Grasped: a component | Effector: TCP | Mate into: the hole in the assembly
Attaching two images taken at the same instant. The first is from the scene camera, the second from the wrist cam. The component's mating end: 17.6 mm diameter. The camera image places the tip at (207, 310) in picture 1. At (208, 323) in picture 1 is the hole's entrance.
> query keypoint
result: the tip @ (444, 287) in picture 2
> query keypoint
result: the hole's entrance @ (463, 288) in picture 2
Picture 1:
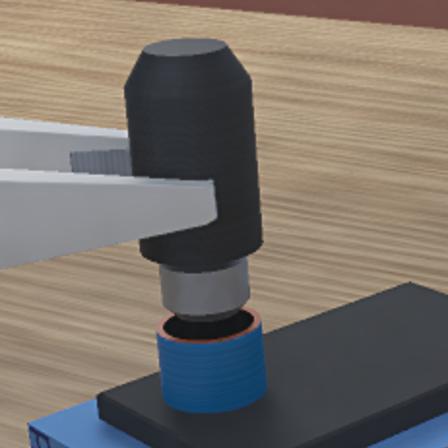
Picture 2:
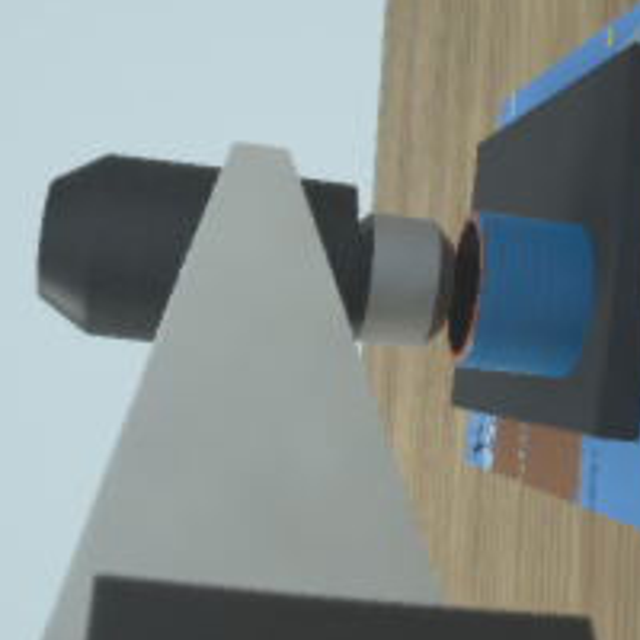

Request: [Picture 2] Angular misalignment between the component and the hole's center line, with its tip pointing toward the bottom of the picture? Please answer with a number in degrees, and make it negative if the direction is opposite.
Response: 0
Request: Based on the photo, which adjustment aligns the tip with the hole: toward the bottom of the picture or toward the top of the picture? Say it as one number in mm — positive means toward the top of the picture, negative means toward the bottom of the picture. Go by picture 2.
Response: 0.2
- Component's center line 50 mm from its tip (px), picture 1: (186, 67)
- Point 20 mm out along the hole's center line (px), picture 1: (199, 229)
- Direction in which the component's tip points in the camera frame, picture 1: [0.03, 0.94, 0.33]
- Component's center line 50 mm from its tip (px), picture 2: (76, 241)
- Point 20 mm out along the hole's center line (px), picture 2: (318, 270)
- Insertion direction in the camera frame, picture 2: [0.99, 0.11, 0.09]
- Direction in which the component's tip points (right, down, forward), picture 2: [0.99, 0.12, 0.09]
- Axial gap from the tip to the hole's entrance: 2.6 mm
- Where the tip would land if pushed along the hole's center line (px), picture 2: (463, 289)
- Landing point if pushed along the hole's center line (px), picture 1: (208, 322)
